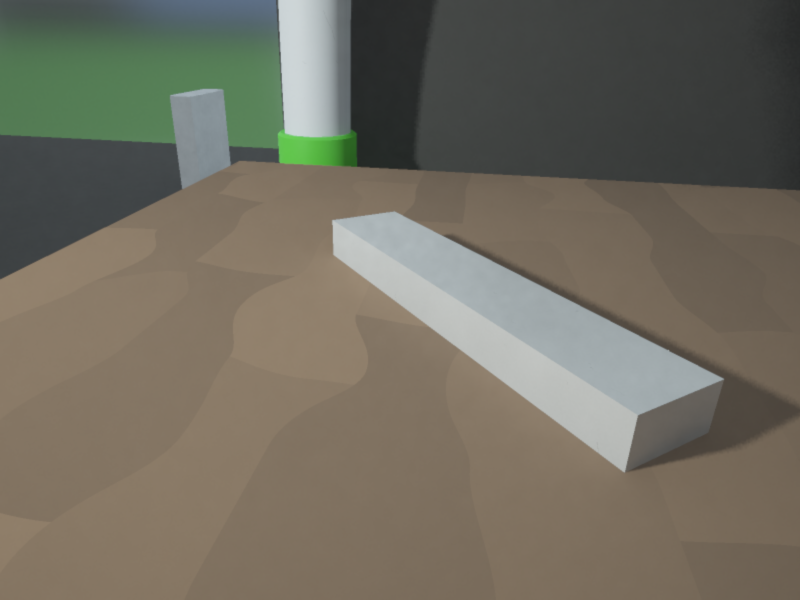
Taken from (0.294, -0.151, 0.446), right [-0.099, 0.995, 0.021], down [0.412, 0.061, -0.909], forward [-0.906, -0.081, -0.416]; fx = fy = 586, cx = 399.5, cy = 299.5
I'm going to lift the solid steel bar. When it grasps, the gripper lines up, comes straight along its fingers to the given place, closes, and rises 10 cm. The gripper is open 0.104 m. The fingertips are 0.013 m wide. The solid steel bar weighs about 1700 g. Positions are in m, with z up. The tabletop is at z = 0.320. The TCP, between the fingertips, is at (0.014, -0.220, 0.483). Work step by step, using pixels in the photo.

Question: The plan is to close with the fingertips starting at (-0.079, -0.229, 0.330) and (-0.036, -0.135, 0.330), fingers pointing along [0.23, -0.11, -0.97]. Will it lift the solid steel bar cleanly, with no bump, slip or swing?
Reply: Open fingertips: (335, 221) and (478, 251)
Their height above the table: 0.010 m
Way in: clear.
The fingers overlap it by 0.014 m from their tips.
They meet a corner or a slope.
That's too steep for friction to hold.
Answer: No
